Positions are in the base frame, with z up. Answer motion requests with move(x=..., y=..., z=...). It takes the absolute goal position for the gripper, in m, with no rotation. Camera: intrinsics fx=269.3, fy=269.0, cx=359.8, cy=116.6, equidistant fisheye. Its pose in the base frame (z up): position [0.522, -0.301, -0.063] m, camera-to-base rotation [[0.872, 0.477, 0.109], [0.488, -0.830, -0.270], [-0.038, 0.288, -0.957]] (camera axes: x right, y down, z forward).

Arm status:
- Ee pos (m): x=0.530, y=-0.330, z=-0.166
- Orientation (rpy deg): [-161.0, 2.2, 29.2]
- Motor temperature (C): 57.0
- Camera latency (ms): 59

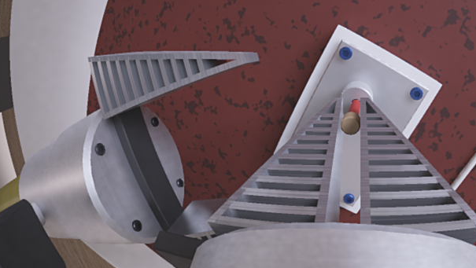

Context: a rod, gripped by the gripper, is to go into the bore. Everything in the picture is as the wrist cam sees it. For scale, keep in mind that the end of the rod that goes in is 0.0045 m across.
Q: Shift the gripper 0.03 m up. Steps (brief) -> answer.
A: Now at x=0.530, y=-0.330, z=-0.166
Move by x=0.000, y=0.000, z=0.030
x: 0.530 + 0.000 = 0.530
y: -0.330 + 0.000 = -0.330
z: -0.166 + 0.030 = -0.136
Answer: move(x=0.530, y=-0.330, z=-0.136)

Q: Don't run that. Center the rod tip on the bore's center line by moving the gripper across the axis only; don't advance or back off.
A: move(x=0.530, y=-0.330, z=-0.166)
